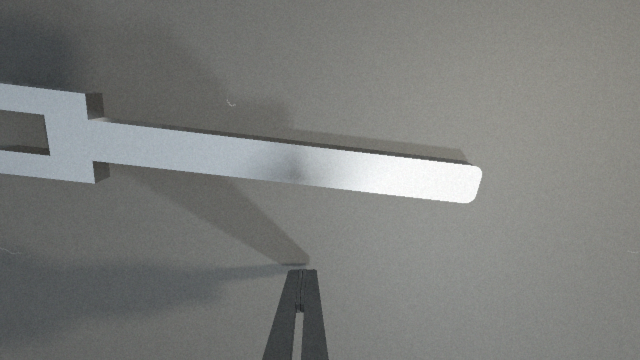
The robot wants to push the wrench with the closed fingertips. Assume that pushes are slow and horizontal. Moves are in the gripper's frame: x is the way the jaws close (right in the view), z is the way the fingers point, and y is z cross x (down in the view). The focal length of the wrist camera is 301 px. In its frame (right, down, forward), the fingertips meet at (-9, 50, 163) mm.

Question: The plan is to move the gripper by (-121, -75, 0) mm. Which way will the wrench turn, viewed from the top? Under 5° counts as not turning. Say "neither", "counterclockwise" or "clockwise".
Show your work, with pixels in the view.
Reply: The push goes from (302, 272) to (35, 139).
In the view, it goes mostly left.
The center of mass is at (224, 153).
The push's line passes below the center of mass.
Pushing left, below the center of mass, turns it clockwise.
Answer: clockwise
